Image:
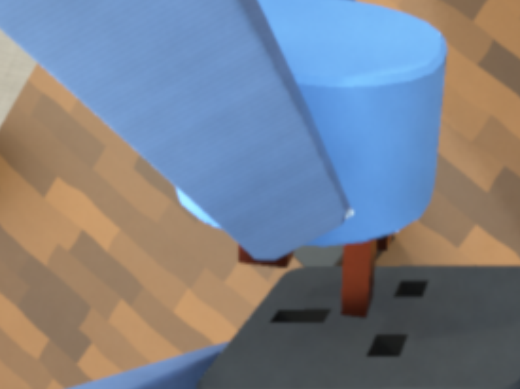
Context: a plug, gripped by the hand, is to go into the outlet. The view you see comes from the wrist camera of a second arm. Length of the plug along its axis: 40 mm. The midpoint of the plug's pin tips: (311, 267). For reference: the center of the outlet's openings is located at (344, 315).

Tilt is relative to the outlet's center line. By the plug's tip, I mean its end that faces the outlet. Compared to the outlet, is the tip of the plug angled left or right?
Left.
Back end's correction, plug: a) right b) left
b
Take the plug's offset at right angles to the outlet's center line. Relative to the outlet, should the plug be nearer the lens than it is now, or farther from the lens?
Nearer
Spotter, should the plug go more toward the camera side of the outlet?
Yes
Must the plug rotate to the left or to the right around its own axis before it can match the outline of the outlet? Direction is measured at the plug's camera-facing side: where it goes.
left
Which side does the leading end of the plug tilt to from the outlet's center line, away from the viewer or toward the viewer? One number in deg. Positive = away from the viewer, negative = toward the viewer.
9.1
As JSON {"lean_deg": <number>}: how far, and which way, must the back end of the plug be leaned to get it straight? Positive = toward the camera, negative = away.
{"lean_deg": -9.1}
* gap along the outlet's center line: 8 mm
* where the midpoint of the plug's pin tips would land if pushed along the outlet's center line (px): (317, 311)
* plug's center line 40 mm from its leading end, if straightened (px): (280, 23)
